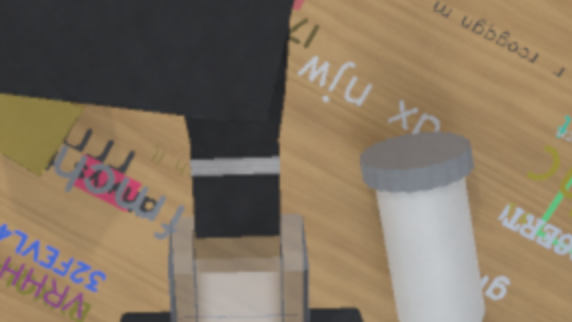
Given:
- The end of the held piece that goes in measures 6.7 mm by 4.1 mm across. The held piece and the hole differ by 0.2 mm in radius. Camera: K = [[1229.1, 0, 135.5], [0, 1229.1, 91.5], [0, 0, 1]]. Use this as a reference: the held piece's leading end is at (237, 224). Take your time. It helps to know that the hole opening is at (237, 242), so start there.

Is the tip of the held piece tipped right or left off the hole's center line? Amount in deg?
right, 0.1 deg
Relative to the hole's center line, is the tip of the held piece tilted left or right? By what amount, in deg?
right, 0.1 deg
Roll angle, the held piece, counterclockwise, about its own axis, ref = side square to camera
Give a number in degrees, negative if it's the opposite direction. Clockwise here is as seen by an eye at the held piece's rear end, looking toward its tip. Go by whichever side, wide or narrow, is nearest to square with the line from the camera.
0.0
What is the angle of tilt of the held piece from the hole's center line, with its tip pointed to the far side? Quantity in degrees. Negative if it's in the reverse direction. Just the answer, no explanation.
-0.3
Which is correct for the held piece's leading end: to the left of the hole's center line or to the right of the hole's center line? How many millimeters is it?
right, 0.1 mm
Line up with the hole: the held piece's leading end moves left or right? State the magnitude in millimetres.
left, 0.1 mm
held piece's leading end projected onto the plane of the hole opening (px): (238, 242)
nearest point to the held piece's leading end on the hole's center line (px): (236, 224)
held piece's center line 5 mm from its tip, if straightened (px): (235, 169)
